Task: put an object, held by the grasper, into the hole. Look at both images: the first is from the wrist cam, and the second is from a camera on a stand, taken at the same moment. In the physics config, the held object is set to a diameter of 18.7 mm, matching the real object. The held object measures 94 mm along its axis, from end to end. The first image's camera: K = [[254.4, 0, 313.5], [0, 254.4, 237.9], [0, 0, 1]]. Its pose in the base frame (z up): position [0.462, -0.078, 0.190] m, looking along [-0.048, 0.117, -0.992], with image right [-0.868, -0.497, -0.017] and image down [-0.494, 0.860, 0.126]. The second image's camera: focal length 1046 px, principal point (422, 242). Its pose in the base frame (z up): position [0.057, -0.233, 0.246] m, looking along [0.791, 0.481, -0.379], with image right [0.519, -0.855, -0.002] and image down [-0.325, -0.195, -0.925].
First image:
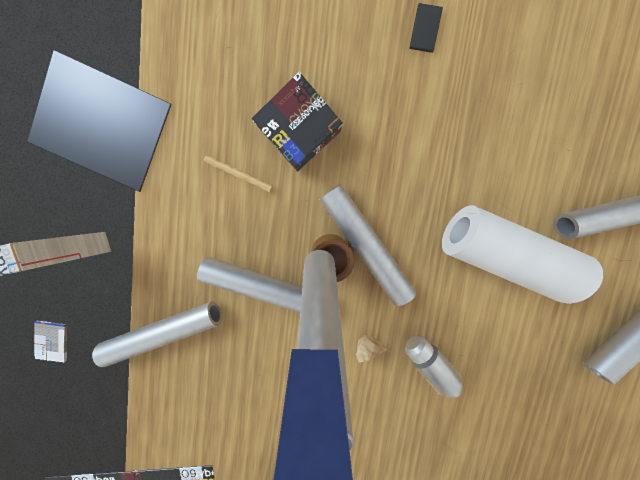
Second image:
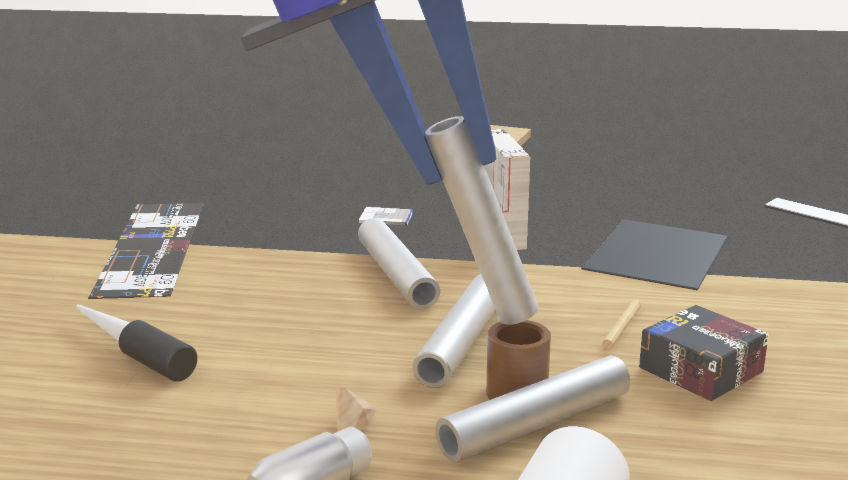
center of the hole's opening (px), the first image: (332, 261)
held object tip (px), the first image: (319, 262)
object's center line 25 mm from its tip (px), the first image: (319, 289)
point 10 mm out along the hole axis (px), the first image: (333, 264)
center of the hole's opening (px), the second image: (519, 333)
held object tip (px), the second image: (519, 313)
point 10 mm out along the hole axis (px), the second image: (520, 312)
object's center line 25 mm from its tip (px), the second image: (500, 266)
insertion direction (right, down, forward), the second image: [0.00, 0.93, 0.38]
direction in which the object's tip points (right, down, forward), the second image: [0.37, 0.86, 0.35]
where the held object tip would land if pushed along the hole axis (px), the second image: (518, 324)
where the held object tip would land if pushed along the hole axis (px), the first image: (319, 260)

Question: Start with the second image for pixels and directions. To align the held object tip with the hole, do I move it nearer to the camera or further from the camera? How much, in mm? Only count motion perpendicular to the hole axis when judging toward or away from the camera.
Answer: 8 mm nearer

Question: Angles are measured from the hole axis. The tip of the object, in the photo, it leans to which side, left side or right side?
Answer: right
